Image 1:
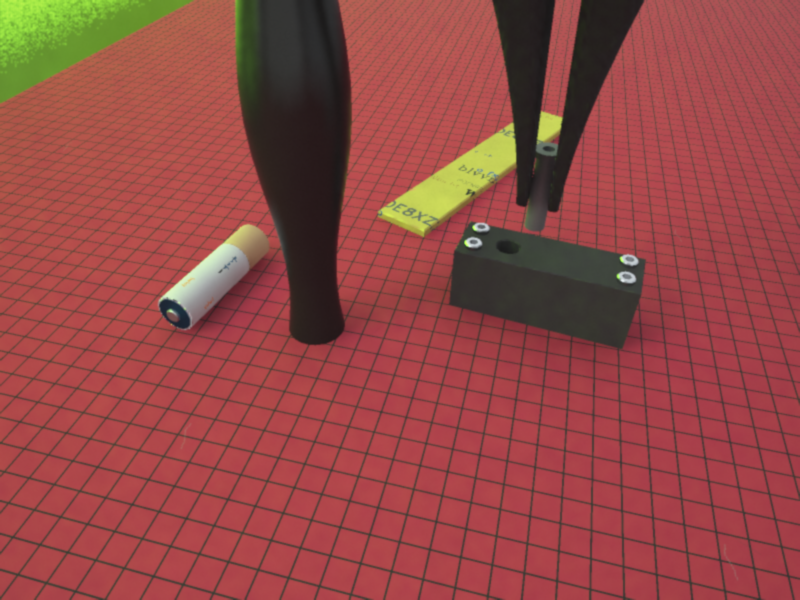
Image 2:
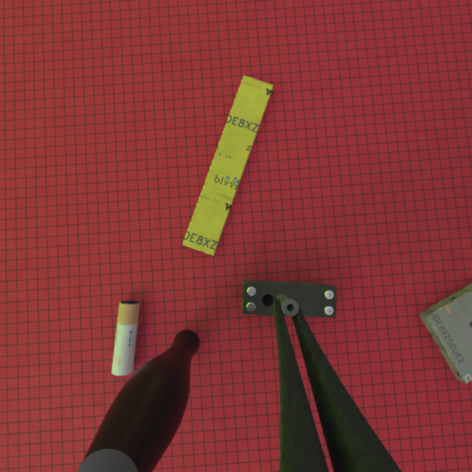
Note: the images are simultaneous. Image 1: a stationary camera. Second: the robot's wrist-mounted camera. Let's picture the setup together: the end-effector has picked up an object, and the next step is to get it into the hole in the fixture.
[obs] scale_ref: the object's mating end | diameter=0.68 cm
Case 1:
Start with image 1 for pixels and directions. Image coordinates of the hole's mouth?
(508, 246)
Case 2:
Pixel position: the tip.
(534, 226)
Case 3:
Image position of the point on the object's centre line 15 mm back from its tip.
(541, 187)
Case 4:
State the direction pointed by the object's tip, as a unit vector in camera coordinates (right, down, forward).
[-0.02, 0.76, 0.64]
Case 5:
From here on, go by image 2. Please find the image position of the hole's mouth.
(268, 300)
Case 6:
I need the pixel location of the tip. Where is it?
(281, 299)
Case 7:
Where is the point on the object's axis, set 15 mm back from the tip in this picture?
(285, 303)
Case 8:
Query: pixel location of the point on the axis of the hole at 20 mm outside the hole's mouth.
(272, 305)
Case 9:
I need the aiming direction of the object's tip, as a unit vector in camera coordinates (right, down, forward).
[0.00, 0.07, 1.00]
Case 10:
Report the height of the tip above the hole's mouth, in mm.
8.9
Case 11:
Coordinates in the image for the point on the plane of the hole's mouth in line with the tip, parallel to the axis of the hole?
(279, 297)
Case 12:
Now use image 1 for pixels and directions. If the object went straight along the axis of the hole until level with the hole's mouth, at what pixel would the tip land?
(530, 247)
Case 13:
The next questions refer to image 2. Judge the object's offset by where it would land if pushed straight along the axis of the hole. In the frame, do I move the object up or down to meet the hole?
down
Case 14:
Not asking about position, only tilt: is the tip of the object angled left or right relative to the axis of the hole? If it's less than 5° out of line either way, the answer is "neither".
neither
